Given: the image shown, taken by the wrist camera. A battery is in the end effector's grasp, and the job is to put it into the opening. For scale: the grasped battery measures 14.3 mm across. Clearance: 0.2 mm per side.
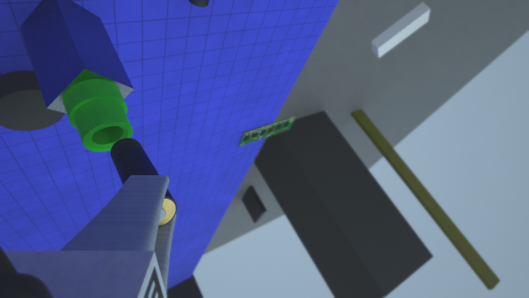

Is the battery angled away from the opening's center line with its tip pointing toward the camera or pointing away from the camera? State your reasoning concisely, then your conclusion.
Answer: If it were straight, the battery would be seen about 59° from end-on
It's seen about 30° from end-on
Its rear end leans 59 - 30 = 29° toward the camera, so its tip points away from the camera
=> away
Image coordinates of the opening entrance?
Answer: [109, 137]
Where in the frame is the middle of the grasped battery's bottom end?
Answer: [126, 151]
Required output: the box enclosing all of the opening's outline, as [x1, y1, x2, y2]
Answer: [92, 128, 124, 147]
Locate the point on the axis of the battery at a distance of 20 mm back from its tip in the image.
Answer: [137, 172]
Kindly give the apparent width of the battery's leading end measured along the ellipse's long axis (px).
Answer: 32 px
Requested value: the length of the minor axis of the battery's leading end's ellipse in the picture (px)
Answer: 26 px
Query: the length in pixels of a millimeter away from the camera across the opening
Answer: 1.2
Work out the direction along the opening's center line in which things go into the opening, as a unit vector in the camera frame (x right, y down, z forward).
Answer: [-0.49, -0.79, 0.36]
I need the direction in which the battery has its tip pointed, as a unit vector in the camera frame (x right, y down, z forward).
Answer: [-0.54, -0.45, 0.71]
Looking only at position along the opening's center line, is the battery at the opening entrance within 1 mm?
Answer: no
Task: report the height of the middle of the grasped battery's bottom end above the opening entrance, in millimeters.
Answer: 11.1 mm
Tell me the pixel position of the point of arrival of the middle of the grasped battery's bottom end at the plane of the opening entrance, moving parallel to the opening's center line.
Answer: [118, 133]
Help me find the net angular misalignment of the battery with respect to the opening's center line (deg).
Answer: 29°
